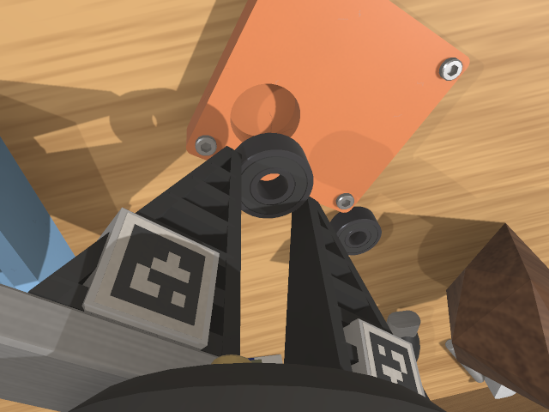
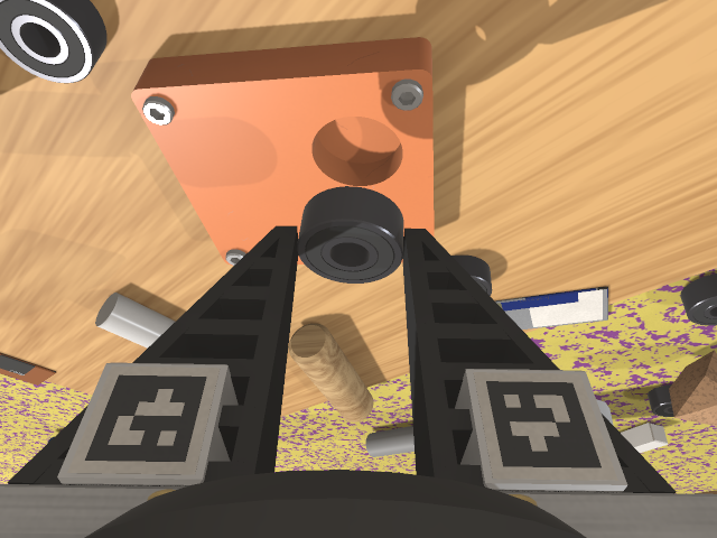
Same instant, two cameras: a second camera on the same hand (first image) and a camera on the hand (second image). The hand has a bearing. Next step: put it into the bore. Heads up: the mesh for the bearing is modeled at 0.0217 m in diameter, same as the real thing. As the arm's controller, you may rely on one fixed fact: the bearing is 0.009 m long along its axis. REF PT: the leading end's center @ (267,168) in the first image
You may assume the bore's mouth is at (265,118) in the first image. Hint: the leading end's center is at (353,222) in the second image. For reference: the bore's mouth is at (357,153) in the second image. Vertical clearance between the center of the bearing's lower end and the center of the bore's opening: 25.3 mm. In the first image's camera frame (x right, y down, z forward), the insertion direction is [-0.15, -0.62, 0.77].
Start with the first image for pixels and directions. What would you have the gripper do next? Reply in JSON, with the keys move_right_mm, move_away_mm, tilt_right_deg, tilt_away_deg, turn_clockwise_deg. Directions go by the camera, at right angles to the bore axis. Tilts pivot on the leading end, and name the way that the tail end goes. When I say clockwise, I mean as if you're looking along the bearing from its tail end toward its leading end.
{"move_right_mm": 3.4, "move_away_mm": -1.5, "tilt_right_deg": 0, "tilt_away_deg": 0, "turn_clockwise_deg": 0}
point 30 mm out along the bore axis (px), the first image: (281,169)
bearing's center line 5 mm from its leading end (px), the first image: (270,178)
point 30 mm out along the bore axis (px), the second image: (347,249)
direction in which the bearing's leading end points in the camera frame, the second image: [0.07, -0.81, 0.58]
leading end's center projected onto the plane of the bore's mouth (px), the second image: (361,142)
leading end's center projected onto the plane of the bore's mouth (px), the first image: (256,125)
